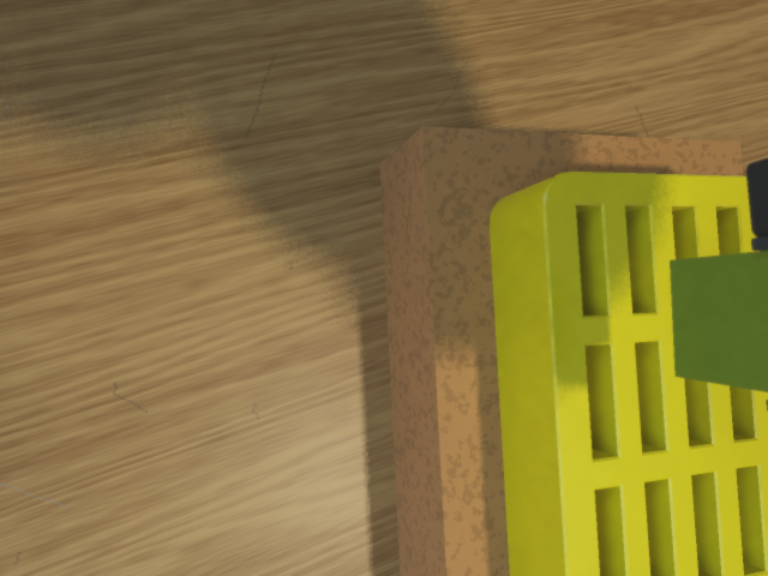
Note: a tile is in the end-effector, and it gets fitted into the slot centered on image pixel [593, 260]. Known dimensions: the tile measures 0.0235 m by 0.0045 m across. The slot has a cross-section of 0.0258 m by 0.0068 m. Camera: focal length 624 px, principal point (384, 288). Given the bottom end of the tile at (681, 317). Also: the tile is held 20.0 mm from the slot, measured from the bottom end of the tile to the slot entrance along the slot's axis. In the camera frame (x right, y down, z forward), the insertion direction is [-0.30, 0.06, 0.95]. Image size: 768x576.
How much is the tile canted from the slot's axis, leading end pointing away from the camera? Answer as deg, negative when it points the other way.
+5
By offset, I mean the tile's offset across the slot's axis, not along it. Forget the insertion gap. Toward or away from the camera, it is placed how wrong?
Too far away from the camera
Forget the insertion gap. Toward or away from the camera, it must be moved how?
Toward the camera
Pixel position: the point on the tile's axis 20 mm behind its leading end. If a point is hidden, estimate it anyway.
(760, 320)
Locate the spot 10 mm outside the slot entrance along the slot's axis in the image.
(622, 255)
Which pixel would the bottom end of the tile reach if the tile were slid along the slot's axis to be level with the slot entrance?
(617, 319)
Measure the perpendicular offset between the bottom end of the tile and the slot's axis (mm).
14.9 mm
